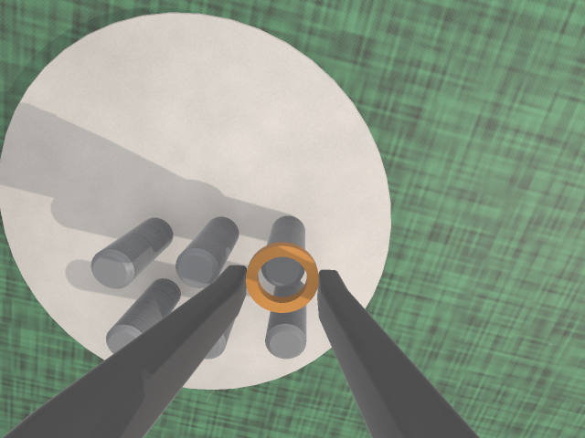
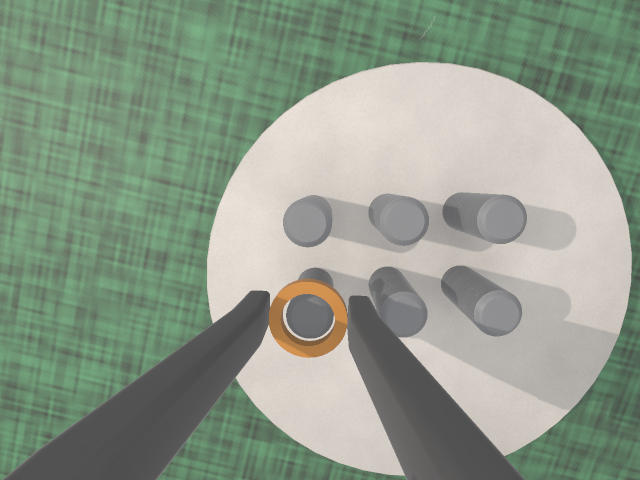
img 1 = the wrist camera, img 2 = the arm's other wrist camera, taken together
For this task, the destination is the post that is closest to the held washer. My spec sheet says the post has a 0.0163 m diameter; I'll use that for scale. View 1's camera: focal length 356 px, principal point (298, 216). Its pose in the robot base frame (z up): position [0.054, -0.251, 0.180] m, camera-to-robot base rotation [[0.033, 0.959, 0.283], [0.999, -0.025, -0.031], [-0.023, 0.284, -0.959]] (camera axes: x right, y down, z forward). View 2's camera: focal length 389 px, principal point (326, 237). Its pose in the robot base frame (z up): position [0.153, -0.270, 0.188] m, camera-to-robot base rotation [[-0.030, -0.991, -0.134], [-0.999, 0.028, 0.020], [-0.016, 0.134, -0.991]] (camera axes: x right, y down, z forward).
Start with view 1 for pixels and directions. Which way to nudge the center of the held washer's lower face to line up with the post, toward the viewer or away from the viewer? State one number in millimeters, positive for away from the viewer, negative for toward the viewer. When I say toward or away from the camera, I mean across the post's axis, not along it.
-1.3
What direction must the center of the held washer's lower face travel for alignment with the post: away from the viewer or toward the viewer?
Toward
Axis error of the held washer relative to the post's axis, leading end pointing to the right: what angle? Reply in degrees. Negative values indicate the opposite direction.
-2.5
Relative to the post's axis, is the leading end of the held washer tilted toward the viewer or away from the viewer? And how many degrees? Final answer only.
Away, 1.4°
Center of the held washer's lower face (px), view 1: (282, 275)
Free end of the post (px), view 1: (282, 269)
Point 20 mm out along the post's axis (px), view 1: (278, 297)
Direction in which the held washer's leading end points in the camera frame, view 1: [-0.02, -0.27, 0.96]
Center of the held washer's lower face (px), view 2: (309, 315)
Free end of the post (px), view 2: (309, 317)
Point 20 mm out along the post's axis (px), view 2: (305, 341)
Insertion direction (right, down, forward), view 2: [0.02, -0.13, 0.99]
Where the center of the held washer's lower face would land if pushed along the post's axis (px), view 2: (309, 314)
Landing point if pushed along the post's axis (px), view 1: (282, 273)
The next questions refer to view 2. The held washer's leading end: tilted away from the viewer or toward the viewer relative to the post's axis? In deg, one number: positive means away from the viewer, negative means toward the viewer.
-1.5
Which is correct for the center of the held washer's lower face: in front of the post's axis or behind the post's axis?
In front
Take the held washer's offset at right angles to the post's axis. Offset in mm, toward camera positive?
1.3 mm
